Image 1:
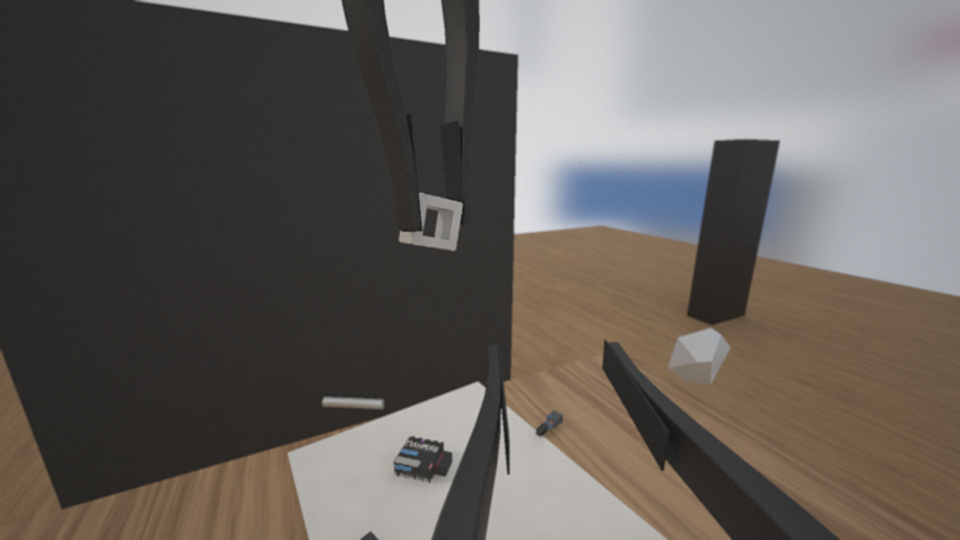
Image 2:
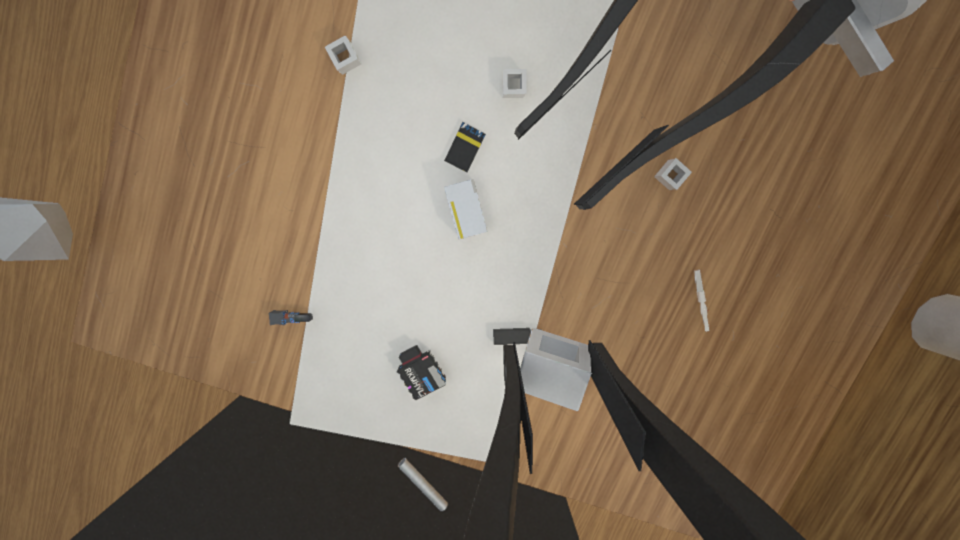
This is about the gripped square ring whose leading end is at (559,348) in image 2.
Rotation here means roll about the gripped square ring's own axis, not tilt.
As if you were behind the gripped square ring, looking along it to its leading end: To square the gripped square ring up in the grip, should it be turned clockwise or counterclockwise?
clockwise

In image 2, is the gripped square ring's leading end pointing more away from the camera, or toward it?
toward

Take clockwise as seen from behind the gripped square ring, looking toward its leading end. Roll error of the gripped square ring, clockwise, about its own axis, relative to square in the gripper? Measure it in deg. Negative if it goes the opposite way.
-15

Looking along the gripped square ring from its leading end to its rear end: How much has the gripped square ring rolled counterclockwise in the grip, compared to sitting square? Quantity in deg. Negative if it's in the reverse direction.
-15

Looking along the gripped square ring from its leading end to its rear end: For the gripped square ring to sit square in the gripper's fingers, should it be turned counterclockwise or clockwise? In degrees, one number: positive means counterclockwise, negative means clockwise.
15
